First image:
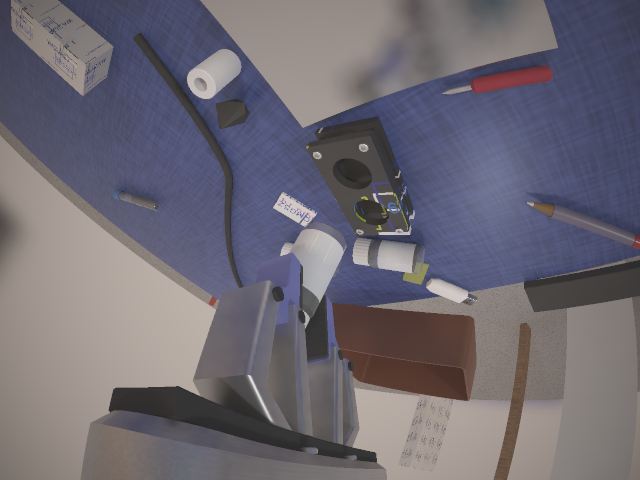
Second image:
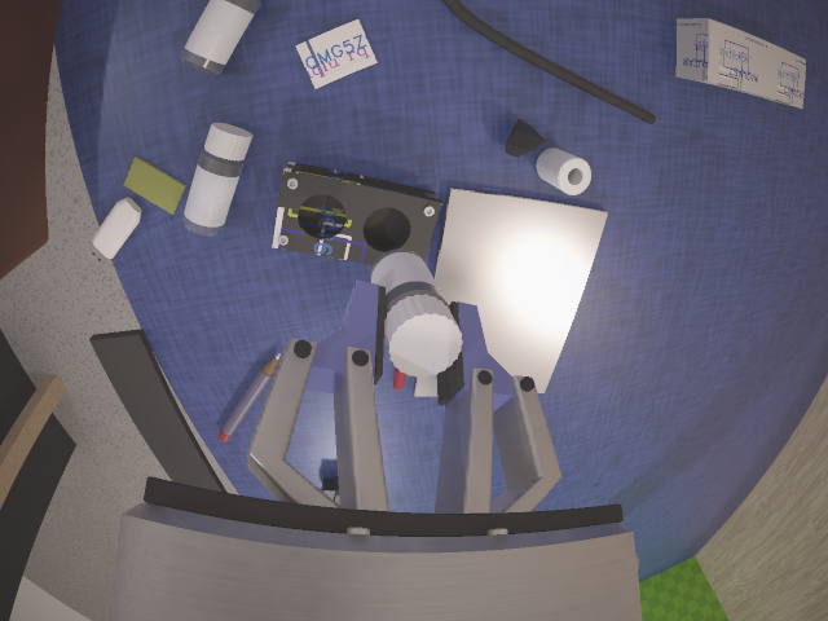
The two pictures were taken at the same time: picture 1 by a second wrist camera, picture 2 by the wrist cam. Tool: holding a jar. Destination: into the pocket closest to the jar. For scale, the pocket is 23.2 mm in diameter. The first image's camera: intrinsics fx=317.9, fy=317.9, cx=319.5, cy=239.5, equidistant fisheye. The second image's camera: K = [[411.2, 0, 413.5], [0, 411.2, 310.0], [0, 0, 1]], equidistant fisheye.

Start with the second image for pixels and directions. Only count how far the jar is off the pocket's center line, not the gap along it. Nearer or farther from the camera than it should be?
farther

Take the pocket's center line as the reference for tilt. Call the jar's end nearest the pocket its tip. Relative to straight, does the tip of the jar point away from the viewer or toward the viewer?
away

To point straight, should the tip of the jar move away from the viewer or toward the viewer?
toward

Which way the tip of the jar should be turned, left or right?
It should be turned to the right.

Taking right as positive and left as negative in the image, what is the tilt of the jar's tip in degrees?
-3°

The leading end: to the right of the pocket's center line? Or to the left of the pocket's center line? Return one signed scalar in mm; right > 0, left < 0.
0.1
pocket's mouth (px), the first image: [352, 174]
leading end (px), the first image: [326, 234]
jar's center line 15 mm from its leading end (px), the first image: [313, 259]
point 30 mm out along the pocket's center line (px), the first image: [335, 213]
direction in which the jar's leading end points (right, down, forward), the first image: [0.41, -0.77, 0.49]
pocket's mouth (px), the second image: [386, 230]
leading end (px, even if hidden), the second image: [398, 273]
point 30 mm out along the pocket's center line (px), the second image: [393, 254]
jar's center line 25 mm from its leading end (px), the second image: [409, 302]
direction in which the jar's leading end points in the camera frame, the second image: [-0.18, -0.46, 0.87]
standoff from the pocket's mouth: 44.9 mm
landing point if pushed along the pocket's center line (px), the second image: [387, 233]
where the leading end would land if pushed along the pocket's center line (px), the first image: [353, 173]

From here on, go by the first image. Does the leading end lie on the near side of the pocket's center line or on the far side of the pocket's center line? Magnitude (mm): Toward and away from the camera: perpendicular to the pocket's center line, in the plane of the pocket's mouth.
near side, 1.5 mm
